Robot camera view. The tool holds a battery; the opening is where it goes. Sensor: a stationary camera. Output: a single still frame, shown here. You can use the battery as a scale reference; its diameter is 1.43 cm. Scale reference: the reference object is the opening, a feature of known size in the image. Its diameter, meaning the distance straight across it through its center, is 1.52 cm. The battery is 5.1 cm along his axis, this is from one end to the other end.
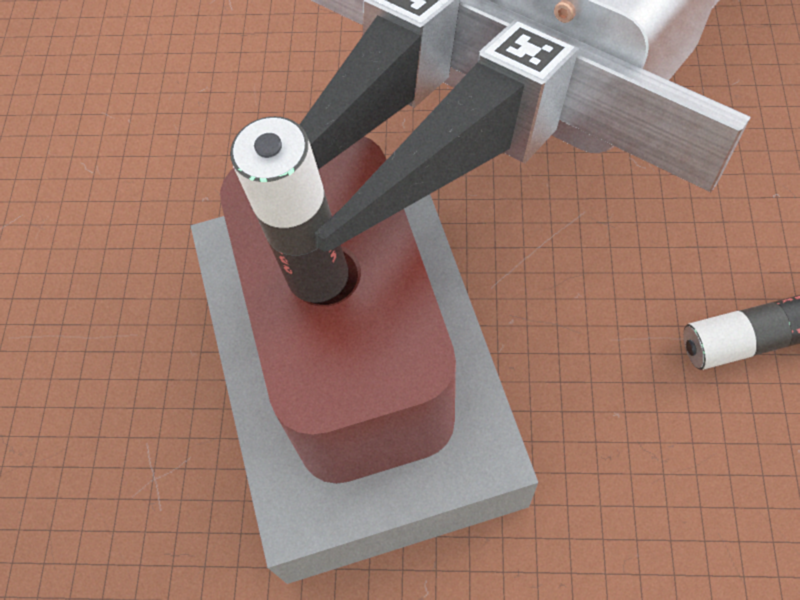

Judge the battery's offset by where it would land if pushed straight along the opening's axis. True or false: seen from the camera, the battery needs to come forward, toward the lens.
False

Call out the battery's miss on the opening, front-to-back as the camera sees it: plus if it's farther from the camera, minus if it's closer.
-1.5 mm

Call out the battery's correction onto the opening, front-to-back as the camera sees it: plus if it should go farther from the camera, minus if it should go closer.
+1.5 mm

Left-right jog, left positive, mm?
-1.8 mm

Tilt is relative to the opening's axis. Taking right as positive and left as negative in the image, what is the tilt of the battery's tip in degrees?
2°

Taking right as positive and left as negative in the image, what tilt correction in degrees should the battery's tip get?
-2°
